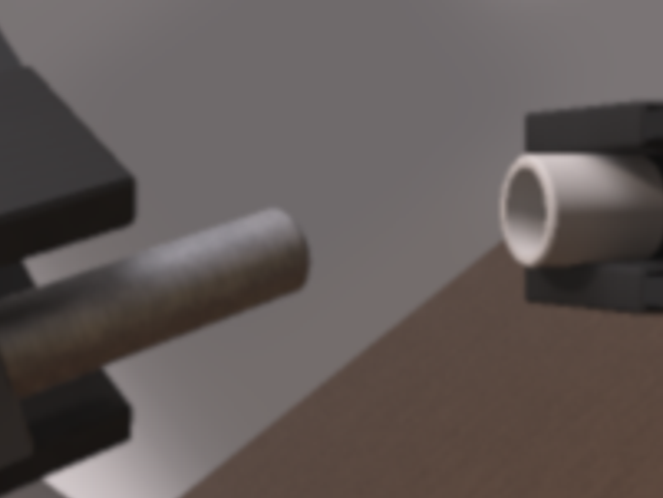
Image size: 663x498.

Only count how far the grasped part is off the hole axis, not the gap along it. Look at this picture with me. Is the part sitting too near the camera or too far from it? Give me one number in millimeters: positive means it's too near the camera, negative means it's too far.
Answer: +6.3 mm
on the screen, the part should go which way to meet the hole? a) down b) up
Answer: b
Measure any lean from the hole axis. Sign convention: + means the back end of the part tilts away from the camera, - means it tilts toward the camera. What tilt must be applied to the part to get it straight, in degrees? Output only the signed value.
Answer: +14.3
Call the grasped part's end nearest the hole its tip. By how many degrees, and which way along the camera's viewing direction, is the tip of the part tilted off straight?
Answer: 14.3° away from the camera
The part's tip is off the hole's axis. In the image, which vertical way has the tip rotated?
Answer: Up
